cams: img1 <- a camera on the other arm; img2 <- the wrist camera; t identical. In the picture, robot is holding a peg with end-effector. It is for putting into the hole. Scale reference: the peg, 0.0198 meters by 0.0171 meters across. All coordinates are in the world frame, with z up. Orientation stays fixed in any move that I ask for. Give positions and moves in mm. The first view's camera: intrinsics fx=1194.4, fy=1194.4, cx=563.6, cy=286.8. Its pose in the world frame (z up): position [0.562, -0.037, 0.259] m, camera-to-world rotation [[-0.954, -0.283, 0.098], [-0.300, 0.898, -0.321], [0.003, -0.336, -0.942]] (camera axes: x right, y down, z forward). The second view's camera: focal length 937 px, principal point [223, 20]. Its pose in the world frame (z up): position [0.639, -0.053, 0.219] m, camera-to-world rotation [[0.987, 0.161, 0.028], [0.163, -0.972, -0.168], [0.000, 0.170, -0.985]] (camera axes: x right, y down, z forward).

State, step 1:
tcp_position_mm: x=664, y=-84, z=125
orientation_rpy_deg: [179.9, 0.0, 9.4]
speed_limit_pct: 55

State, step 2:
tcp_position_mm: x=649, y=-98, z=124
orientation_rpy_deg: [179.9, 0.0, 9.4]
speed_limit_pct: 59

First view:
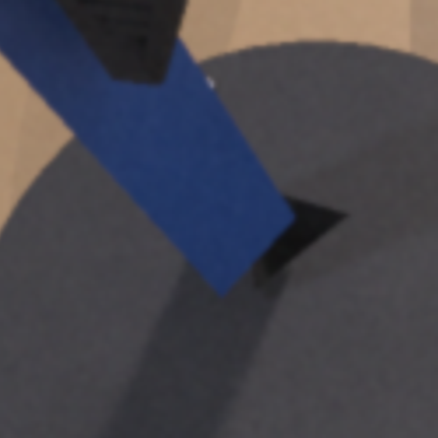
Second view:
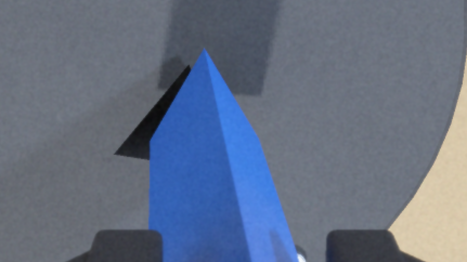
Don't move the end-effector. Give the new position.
x=649, y=-98, z=124

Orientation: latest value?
[179.9, 0.0, 9.4]

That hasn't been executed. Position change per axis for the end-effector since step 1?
x=-15, y=-14, z=-1
